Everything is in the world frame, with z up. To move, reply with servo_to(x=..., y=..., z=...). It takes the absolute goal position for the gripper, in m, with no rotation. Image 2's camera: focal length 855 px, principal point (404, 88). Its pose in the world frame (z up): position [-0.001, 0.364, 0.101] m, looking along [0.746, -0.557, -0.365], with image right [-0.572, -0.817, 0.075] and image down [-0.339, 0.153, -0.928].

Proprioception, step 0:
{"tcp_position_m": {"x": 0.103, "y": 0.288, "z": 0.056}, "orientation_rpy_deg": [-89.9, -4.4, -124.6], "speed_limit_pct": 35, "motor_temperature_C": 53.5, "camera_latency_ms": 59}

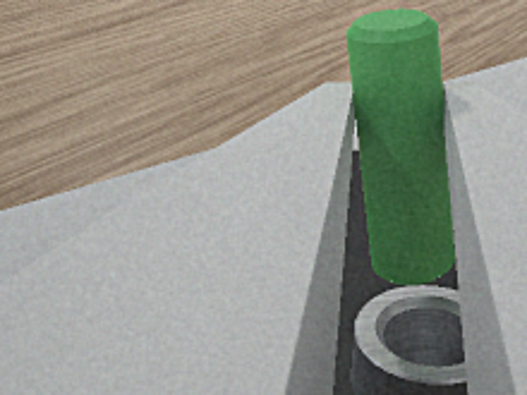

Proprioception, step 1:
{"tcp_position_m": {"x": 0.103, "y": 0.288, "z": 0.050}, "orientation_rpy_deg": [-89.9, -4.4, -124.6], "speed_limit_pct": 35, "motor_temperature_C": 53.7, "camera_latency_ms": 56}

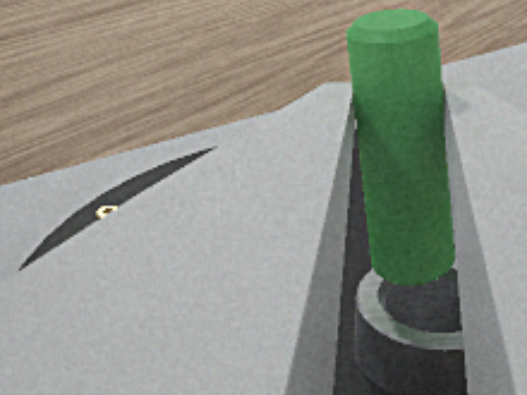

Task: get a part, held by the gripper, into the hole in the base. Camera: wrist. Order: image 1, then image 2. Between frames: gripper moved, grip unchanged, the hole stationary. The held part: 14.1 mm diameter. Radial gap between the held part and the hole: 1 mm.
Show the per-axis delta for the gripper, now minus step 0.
{"x": 0.000, "y": 0.000, "z": -0.006}
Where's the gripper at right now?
{"x": 0.103, "y": 0.288, "z": 0.050}
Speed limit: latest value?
35%
